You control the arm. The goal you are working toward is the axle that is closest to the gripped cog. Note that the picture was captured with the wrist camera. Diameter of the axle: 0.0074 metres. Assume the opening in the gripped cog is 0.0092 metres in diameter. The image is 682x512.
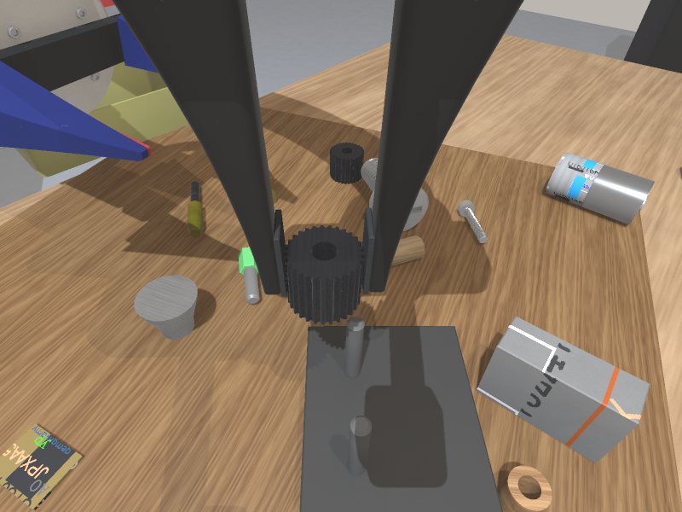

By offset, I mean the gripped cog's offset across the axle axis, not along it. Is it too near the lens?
Yes

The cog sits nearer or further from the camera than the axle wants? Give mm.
Nearer, 4 mm.

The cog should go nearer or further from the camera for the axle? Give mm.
Further, 4 mm.

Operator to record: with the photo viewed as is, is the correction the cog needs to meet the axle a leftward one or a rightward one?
Rightward

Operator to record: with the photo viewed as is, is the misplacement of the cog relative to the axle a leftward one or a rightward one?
Leftward

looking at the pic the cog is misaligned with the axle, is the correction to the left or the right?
to the right
